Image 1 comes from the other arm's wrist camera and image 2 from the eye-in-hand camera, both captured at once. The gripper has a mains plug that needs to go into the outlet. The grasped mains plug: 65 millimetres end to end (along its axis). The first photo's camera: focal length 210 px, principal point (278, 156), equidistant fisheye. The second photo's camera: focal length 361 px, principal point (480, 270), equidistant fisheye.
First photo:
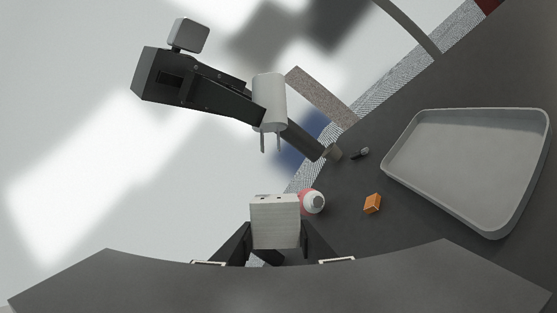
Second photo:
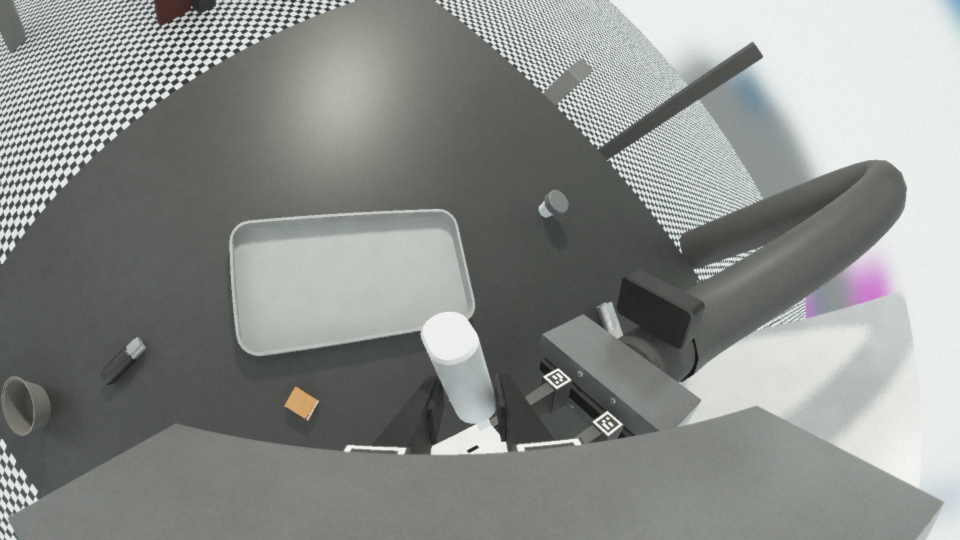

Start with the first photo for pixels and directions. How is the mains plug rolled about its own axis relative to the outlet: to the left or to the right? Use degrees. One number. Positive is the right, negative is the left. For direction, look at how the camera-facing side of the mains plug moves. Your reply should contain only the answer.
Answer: -8
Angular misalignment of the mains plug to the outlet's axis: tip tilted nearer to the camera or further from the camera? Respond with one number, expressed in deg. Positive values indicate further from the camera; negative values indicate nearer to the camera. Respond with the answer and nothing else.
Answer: -11
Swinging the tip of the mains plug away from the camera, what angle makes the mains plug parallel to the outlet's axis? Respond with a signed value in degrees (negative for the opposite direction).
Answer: 11
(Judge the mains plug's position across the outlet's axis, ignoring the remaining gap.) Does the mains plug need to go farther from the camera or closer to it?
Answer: Farther from the camera, by 3.3 mm.
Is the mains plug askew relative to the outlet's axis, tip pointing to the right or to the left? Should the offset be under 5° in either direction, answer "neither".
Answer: neither
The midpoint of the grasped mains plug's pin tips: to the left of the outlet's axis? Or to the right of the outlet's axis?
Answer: right
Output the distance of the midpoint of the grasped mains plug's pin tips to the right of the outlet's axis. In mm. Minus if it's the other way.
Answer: 1.6
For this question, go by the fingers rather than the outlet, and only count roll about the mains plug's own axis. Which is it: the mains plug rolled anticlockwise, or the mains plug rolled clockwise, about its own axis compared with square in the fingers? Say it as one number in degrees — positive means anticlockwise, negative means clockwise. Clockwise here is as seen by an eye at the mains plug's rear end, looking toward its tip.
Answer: 23
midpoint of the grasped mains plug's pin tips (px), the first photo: (270, 151)
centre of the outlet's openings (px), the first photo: (270, 198)
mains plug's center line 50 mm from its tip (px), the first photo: (268, 93)
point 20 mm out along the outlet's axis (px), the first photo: (269, 172)
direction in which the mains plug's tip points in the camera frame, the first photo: [0.04, 0.97, -0.22]
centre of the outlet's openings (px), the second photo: (478, 456)
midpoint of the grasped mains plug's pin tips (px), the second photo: (479, 418)
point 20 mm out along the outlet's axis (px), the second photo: (477, 439)
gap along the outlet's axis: 35.5 mm
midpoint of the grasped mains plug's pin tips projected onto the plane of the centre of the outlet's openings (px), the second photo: (481, 452)
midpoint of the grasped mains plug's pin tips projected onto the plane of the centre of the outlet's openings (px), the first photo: (272, 198)
